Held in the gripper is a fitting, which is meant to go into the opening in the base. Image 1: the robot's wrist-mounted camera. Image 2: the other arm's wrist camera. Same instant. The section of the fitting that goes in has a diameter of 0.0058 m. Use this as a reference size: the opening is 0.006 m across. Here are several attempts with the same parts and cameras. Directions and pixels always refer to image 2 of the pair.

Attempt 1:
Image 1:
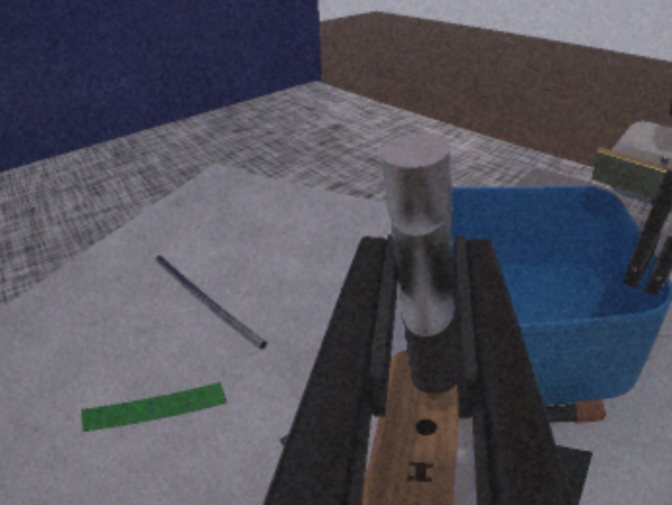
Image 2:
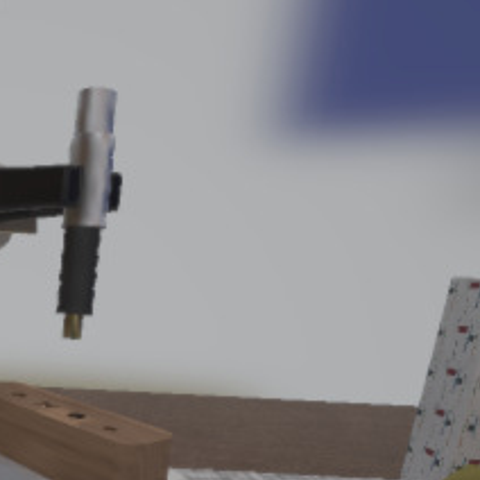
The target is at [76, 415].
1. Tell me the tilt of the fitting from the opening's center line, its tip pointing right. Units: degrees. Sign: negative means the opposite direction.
-0.8
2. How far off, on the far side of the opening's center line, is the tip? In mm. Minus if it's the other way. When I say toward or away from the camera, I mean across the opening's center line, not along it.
1
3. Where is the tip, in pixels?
[71, 338]
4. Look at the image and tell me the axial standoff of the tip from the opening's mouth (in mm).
24 mm

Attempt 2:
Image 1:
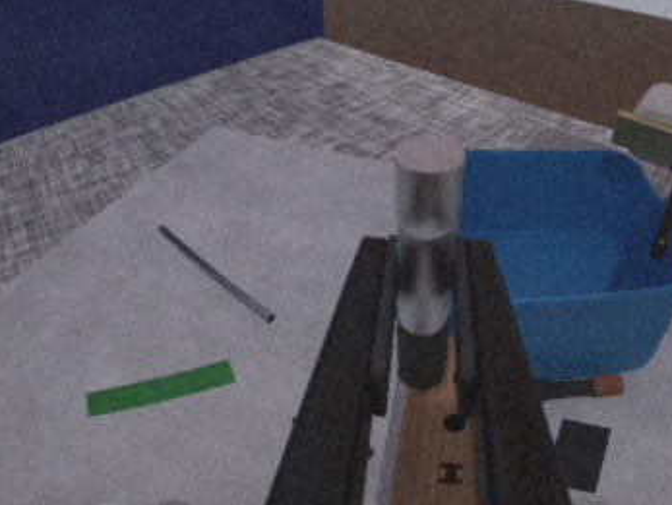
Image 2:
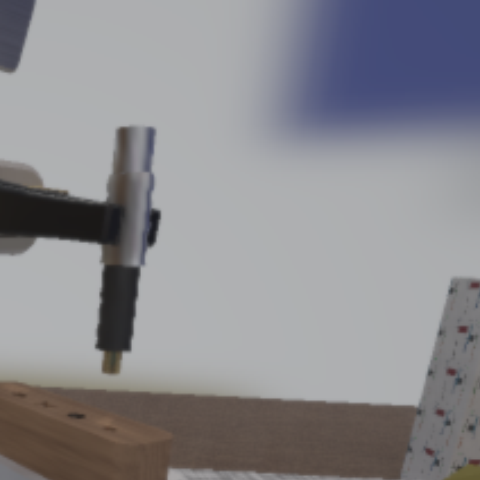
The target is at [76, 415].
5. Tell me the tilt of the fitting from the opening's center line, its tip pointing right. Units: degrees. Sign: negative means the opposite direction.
0.5
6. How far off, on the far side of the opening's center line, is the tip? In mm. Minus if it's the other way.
4
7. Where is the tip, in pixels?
[110, 372]
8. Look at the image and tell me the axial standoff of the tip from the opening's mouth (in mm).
14 mm

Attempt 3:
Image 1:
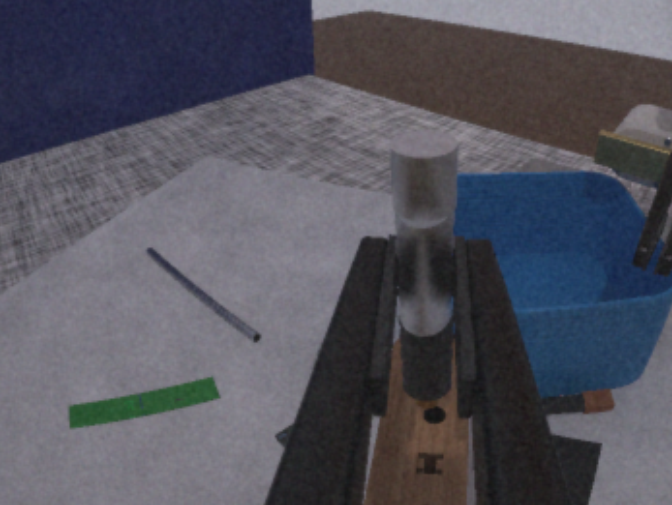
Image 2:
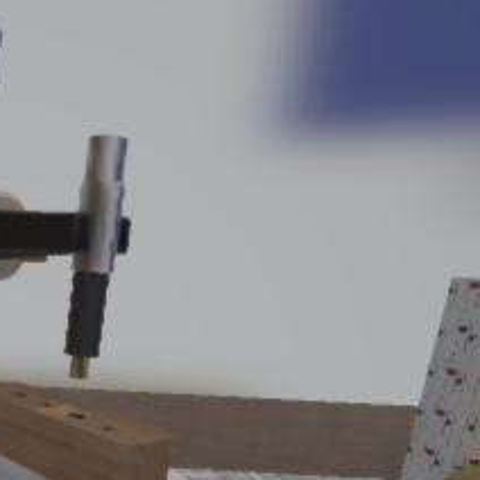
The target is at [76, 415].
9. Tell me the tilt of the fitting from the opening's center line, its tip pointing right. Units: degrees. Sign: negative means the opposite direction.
-1.7
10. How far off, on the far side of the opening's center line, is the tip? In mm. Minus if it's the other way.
3
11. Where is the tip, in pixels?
[78, 377]
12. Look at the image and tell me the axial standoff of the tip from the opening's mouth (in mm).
12 mm

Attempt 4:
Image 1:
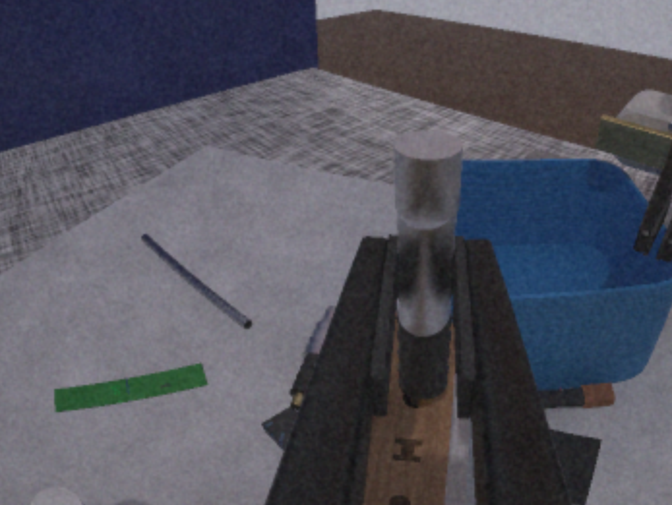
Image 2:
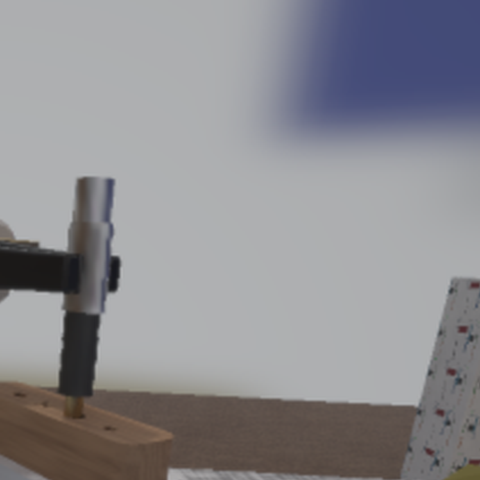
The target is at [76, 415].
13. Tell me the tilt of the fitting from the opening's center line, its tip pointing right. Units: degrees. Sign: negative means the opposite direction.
0.0
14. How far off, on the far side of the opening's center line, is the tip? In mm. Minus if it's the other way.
-1
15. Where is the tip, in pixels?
[72, 416]
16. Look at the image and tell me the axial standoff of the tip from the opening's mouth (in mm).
0 mm

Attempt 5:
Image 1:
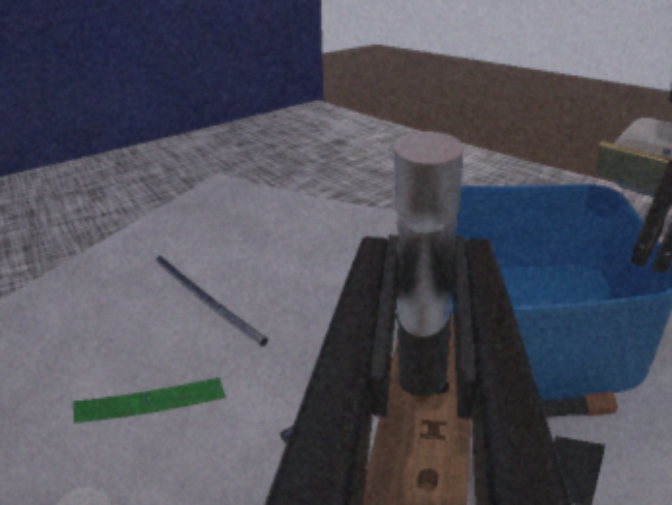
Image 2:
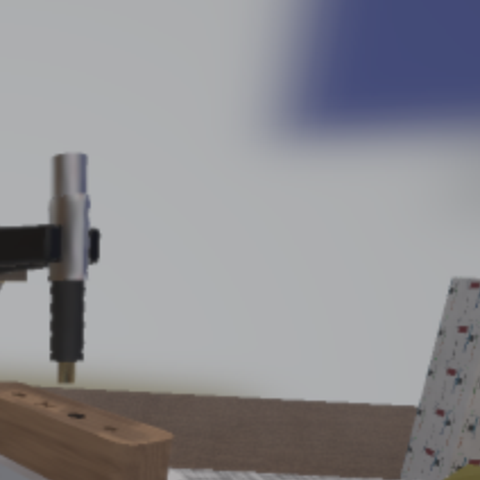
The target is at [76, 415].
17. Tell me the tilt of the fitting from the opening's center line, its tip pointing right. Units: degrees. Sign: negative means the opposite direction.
4.4
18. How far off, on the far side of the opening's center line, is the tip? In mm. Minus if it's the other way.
10
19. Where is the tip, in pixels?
[66, 382]
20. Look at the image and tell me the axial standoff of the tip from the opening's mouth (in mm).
8 mm
